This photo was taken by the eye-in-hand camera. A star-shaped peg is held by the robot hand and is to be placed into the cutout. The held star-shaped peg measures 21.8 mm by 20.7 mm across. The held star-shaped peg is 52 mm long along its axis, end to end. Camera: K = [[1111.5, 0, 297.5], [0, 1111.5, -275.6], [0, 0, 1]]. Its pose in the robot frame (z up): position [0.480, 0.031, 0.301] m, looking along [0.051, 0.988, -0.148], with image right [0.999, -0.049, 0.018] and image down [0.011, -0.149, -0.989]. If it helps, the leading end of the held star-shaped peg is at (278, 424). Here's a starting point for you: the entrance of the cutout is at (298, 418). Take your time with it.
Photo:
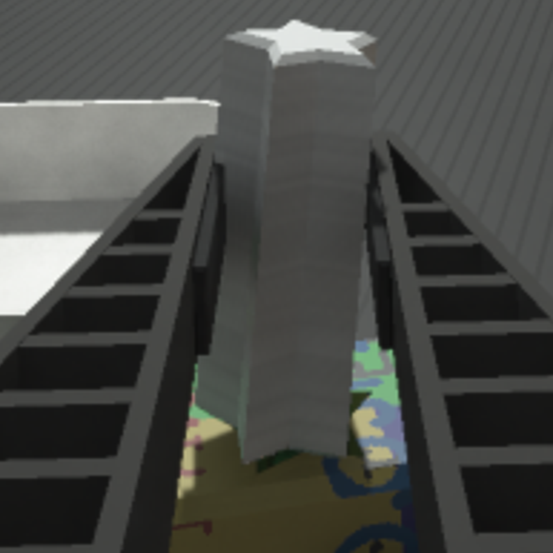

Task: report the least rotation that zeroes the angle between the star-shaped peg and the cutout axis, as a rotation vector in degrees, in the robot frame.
[1, -6, 1]

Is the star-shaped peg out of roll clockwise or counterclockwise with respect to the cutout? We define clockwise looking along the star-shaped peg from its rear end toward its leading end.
Counterclockwise

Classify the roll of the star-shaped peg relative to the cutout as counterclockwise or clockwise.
Counterclockwise

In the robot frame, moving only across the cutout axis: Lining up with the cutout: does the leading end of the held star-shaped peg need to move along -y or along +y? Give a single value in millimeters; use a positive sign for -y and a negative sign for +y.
-3

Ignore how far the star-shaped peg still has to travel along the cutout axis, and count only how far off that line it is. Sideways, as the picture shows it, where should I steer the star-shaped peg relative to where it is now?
Further right

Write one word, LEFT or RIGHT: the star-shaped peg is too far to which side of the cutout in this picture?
LEFT

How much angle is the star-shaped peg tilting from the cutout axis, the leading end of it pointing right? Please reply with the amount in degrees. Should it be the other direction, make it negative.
-6

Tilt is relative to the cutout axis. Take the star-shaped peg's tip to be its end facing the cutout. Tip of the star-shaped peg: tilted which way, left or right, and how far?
6° to the left

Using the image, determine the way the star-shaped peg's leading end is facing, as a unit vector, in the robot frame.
[-0.07, -0.16, -0.99]

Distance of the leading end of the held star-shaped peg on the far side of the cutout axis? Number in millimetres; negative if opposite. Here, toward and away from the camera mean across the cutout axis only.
-3

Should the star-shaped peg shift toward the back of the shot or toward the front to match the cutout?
Toward the back

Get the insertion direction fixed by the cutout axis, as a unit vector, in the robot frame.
[0.04, -0.14, -0.99]

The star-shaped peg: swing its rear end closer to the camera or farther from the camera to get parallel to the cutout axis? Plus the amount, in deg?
Closer, 1 deg

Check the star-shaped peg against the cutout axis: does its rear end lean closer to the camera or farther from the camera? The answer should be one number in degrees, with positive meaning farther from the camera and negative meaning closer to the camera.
1

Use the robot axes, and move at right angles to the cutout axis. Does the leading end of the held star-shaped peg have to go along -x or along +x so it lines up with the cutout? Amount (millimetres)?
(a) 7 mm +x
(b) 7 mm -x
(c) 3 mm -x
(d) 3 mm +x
d
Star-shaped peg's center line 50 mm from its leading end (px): (307, 50)
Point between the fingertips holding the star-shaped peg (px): (295, 166)
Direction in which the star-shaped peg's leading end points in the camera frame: [-0.08, 1.00, -0.01]
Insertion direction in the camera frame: [0.03, 1.00, 0.01]
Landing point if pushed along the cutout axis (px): (278, 432)
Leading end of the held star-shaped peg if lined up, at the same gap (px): (298, 410)
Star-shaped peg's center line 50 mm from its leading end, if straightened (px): (266, 51)
